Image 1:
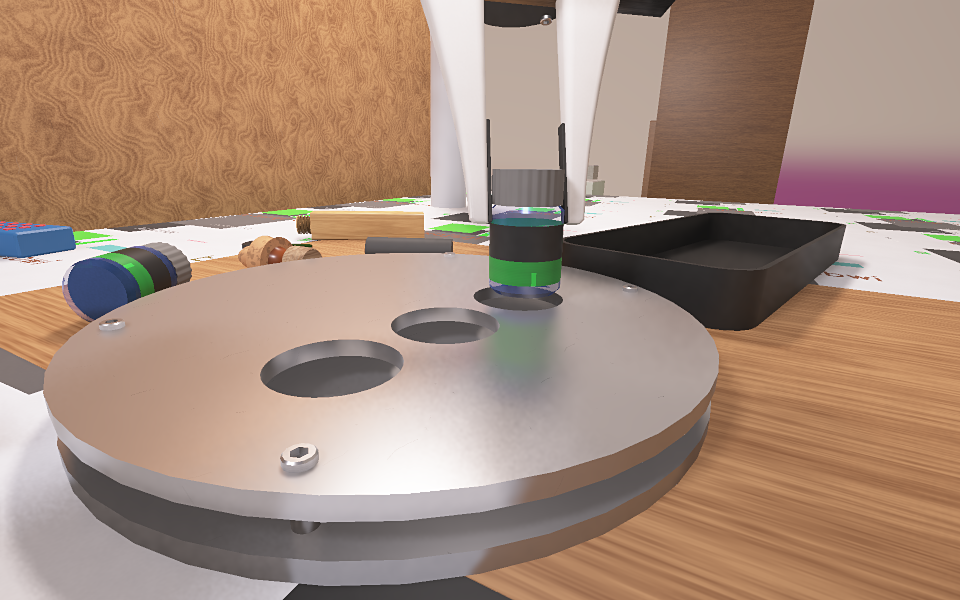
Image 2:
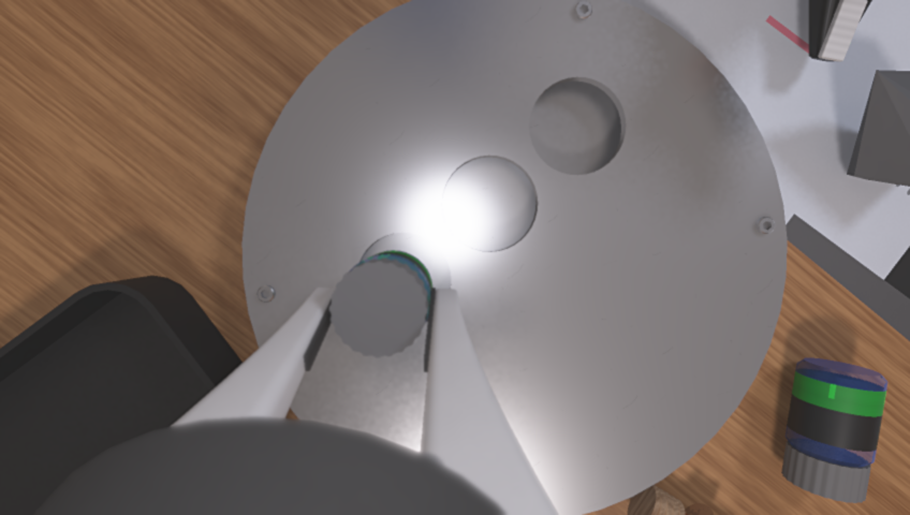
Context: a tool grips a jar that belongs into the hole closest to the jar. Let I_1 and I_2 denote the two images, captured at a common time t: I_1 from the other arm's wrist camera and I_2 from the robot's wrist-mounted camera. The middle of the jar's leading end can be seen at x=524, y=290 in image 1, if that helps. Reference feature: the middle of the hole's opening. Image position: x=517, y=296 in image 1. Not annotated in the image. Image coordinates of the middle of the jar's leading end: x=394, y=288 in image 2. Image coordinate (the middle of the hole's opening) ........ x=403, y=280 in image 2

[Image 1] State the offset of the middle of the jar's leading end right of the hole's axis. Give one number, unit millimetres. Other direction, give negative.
2.1
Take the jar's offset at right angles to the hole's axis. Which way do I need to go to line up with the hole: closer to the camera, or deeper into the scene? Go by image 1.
Closer to the camera.
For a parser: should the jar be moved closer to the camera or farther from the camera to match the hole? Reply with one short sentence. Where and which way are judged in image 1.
It should be moved closer to the camera.
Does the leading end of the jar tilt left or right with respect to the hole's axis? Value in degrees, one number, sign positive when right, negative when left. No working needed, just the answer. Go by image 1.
1
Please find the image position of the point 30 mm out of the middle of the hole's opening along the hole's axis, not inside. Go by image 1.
x=522, y=215
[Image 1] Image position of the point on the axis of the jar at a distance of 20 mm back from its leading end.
x=525, y=237
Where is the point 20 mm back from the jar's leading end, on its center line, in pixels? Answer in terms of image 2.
x=388, y=296
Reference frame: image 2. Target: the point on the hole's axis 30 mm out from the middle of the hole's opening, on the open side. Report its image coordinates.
x=393, y=290
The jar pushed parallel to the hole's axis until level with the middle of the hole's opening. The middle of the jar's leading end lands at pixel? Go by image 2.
x=395, y=287
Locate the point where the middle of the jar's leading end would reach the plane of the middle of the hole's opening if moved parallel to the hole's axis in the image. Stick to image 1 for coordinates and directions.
x=523, y=294
